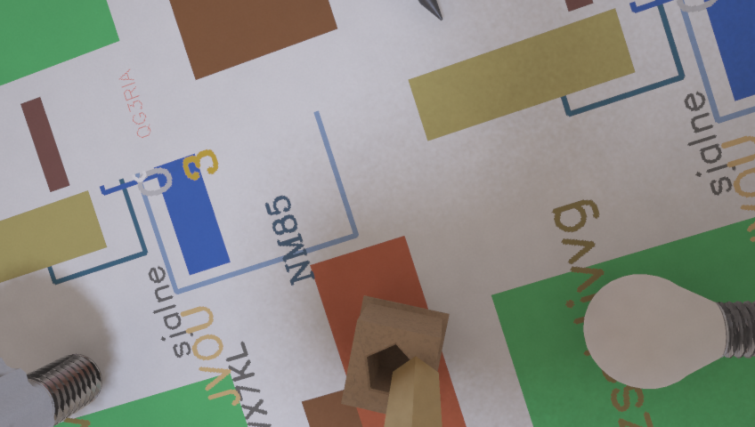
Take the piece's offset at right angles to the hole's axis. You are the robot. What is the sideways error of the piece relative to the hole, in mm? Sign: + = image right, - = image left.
+7.9 mm
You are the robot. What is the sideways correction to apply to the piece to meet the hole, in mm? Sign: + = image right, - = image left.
-7.9 mm
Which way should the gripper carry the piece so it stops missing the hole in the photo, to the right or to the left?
It should carry it to the left.
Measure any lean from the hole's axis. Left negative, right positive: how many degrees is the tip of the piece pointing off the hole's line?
-2°
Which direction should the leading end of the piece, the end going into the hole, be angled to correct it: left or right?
right
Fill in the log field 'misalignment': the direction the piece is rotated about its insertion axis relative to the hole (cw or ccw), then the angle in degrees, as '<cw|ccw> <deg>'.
ccw 11
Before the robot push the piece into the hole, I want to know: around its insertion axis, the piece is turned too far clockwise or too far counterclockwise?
Too far counterclockwise
